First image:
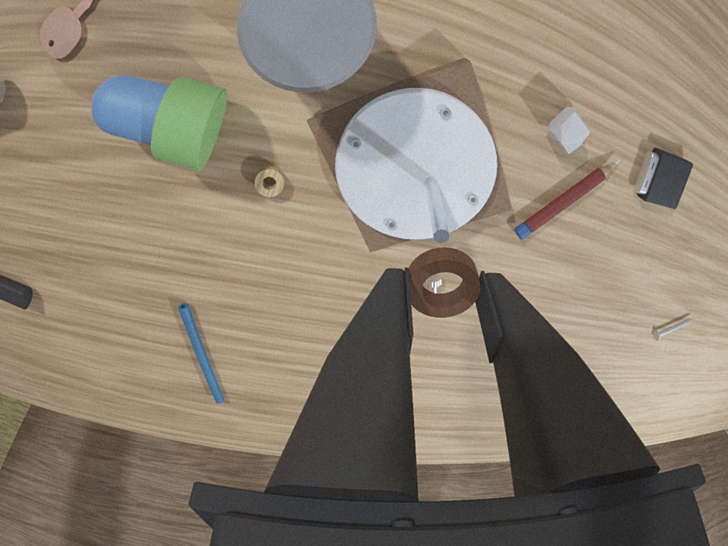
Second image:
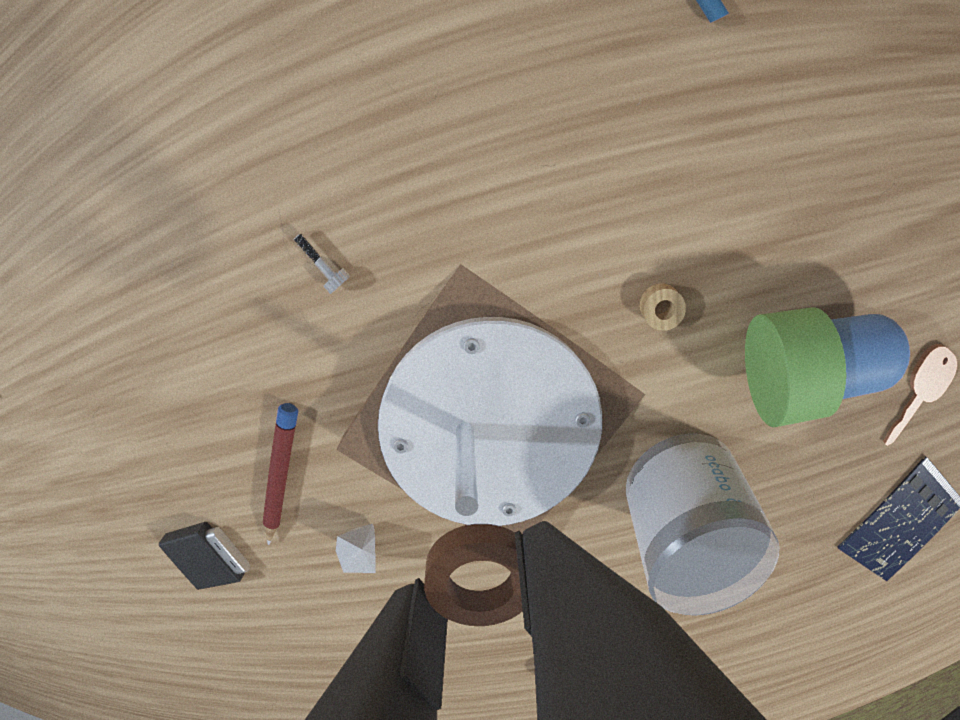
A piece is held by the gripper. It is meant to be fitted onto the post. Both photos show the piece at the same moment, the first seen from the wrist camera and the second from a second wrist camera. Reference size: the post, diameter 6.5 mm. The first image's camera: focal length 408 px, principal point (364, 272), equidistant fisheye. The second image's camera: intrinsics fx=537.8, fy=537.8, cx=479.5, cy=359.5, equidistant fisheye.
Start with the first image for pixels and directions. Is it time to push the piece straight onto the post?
Yes. It's lined up and straight, so slide it straight on.
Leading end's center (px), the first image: (441, 276)
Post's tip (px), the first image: (441, 236)
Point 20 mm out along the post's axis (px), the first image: (446, 265)
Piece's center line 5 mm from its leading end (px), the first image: (443, 285)
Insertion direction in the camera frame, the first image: [0.06, -0.60, 0.80]
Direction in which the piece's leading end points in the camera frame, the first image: [0.06, -0.60, 0.80]
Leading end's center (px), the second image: (479, 566)
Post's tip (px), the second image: (466, 506)
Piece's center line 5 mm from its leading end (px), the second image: (480, 580)
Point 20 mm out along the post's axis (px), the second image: (467, 549)
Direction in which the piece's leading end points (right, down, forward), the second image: [-0.04, -0.28, 0.96]
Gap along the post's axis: 28 mm
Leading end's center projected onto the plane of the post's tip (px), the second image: (476, 503)
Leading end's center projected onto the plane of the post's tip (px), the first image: (435, 234)
